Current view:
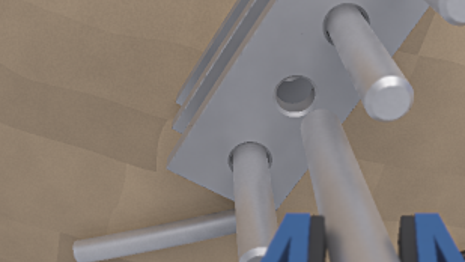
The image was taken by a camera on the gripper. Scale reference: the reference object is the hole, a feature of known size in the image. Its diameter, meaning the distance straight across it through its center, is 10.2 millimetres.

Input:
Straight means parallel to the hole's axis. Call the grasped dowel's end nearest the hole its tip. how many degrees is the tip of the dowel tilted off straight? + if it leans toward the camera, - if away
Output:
-9.7°

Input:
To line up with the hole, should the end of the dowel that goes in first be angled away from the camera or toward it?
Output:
toward

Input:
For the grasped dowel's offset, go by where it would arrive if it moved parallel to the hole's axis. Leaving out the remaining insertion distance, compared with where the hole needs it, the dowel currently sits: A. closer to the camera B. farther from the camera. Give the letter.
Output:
B

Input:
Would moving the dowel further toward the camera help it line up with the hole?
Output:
Yes

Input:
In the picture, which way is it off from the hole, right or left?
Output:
right

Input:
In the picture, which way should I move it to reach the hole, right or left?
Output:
left
